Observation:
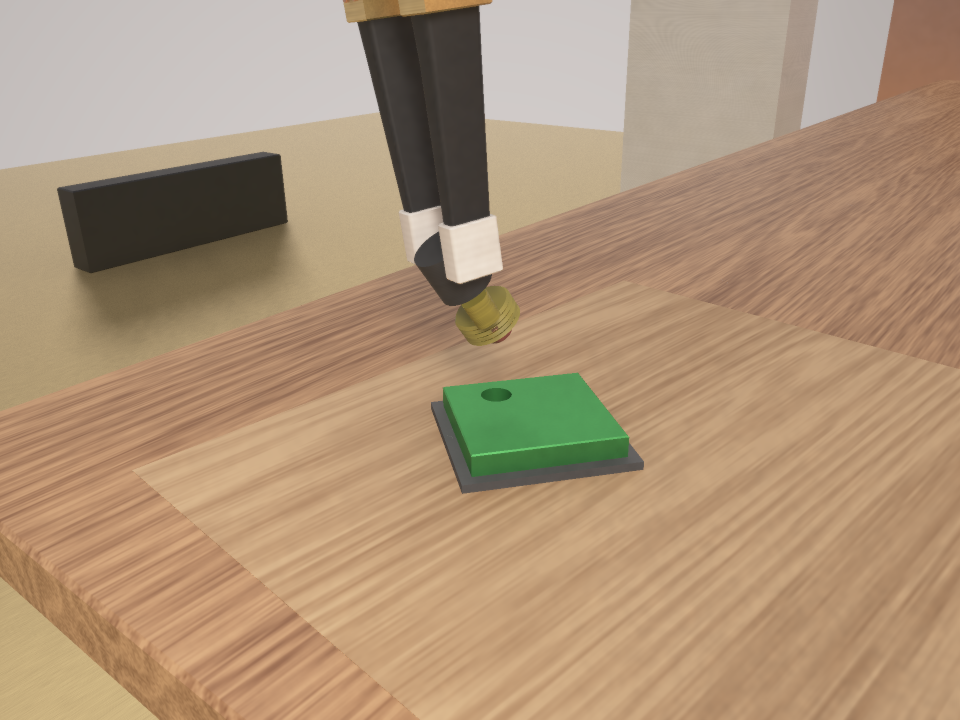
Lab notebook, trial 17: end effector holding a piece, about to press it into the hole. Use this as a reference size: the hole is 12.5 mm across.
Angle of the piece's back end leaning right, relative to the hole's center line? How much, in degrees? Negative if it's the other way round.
-28

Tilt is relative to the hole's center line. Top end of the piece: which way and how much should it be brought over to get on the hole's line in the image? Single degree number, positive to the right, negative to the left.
28°

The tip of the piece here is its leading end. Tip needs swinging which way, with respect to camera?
Toward the camera.

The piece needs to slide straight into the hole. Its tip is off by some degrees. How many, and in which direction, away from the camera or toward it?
17 degrees, away from the camera.

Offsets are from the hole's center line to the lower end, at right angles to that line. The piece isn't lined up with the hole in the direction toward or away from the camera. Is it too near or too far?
Too near

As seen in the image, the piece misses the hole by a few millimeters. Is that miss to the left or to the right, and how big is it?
To the right, 2 mm

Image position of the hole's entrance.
[496, 394]

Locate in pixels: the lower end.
[500, 333]

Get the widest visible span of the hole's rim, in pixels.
31

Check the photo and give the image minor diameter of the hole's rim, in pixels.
14

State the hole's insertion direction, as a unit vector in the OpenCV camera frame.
[0.01, 0.91, 0.40]

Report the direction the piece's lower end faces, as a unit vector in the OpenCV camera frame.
[0.49, 0.67, 0.56]

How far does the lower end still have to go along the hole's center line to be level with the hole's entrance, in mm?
27 mm

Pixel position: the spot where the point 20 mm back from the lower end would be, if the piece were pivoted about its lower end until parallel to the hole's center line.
[499, 285]

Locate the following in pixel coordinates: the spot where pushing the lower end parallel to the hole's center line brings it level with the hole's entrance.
[500, 396]
